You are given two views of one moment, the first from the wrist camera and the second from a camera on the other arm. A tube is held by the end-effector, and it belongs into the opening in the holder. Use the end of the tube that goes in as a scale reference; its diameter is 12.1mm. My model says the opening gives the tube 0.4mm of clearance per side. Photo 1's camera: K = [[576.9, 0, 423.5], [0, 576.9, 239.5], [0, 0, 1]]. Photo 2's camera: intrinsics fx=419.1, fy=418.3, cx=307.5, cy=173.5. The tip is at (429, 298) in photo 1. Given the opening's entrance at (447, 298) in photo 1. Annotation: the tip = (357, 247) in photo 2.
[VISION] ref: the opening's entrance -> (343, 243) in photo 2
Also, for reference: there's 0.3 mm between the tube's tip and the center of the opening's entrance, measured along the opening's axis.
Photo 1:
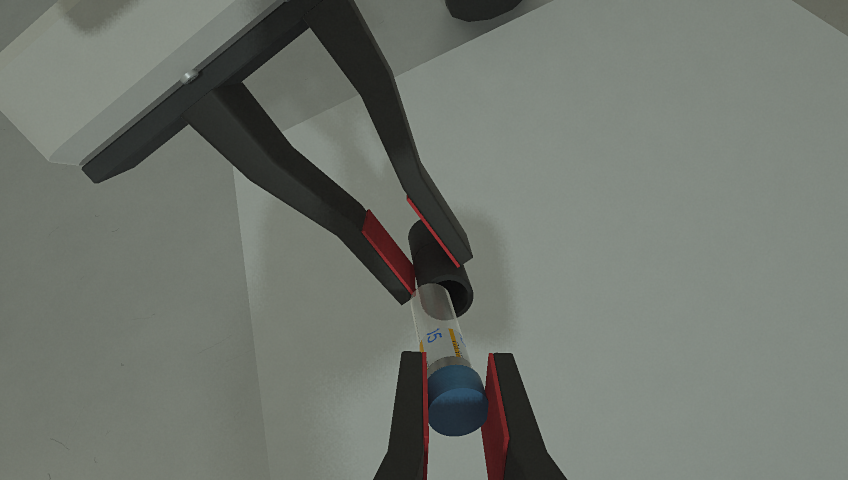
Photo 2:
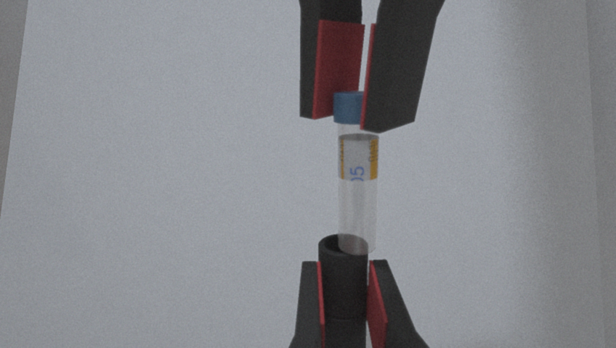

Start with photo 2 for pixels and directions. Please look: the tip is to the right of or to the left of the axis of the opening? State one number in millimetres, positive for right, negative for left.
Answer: 5
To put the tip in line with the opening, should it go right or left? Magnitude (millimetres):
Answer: Left, 5 mm
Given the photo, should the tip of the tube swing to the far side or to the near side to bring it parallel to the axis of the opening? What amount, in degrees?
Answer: Far side, 1°
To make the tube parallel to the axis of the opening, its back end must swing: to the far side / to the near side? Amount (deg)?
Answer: Near side, 1°
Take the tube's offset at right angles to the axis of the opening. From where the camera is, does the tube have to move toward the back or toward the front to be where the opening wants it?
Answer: back
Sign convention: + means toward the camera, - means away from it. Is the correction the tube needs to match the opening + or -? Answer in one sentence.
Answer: The correction is -.
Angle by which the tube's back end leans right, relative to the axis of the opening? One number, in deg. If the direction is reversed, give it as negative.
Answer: 0
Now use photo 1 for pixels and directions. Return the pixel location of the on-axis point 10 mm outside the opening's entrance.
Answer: (452, 316)
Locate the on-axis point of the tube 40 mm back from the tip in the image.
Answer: (452, 388)
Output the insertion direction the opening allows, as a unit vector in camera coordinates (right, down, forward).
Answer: [-0.11, -0.44, 0.89]
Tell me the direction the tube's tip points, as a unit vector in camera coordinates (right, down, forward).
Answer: [-0.13, -0.45, 0.89]
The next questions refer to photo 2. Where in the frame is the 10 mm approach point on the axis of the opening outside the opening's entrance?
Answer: (343, 214)
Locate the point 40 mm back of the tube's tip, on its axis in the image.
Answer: (358, 121)
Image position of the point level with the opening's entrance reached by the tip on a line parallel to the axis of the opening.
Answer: (357, 248)
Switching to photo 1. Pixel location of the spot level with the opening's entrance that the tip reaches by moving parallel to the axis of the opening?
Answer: (429, 298)
